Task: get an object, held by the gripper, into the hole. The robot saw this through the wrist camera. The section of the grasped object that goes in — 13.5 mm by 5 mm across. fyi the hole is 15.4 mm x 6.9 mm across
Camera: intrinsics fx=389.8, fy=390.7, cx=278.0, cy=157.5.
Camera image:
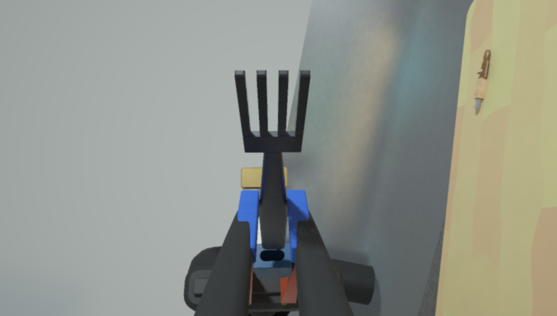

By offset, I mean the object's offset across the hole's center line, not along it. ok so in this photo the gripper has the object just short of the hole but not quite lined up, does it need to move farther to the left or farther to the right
farther to the left

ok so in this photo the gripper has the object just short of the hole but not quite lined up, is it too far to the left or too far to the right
too far to the right

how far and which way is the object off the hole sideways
1.2 mm right

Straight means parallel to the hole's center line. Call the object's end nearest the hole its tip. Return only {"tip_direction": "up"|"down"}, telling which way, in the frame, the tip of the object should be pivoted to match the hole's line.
{"tip_direction": "up"}

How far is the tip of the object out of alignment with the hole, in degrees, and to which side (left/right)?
2 degrees, left

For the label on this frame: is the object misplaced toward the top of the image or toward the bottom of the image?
Top

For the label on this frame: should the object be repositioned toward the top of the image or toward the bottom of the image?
Bottom

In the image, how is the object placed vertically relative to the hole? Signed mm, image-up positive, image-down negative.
+2.2 mm
